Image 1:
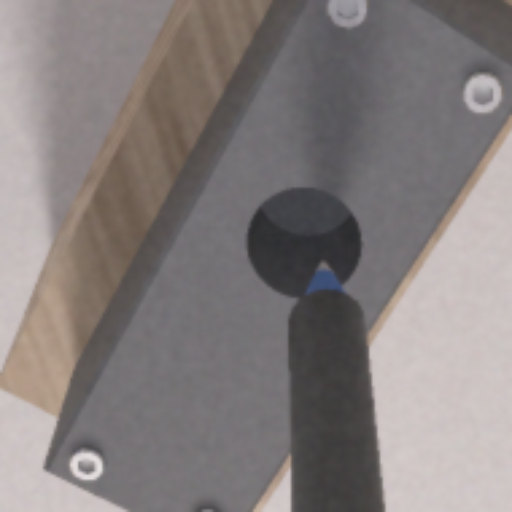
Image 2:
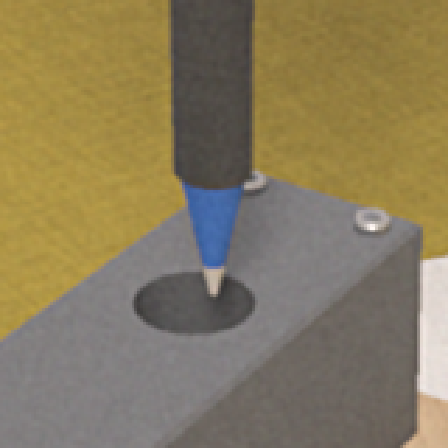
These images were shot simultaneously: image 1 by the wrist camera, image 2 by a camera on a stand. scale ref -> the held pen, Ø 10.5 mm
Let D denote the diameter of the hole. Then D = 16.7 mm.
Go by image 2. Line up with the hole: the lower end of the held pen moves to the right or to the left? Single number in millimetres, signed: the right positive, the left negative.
-2.6

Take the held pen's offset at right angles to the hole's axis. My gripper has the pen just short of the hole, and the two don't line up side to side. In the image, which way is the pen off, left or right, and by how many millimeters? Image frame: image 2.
Right, 2.6 mm

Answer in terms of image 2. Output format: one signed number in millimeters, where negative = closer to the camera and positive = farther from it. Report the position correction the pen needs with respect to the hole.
2.2

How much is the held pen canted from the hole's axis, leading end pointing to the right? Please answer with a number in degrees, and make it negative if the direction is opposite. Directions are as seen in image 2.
-2

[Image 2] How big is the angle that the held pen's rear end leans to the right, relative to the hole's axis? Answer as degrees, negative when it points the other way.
+2

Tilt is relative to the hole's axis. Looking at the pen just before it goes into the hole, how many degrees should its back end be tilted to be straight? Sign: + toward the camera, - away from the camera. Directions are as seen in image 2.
-2°

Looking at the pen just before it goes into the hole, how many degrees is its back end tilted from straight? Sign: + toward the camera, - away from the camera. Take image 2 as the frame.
+2°

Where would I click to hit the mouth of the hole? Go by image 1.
(304, 244)

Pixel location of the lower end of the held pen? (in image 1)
(323, 265)

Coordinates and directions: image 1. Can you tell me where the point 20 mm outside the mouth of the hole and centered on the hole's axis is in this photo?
(301, 299)

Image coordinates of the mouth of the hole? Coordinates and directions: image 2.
(194, 302)

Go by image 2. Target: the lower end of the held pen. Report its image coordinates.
(213, 292)

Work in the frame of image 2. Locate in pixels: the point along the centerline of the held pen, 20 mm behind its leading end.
(212, 165)

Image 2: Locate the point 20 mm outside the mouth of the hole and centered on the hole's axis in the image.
(188, 173)

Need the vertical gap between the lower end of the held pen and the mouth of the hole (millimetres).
2.9 mm

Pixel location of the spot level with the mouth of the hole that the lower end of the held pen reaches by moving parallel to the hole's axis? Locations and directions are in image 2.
(214, 310)

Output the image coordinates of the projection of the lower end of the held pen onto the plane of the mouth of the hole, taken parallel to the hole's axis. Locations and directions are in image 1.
(323, 257)

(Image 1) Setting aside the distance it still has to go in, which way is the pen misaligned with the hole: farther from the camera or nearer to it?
Farther

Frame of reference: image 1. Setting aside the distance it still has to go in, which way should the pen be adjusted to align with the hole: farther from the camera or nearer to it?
Nearer
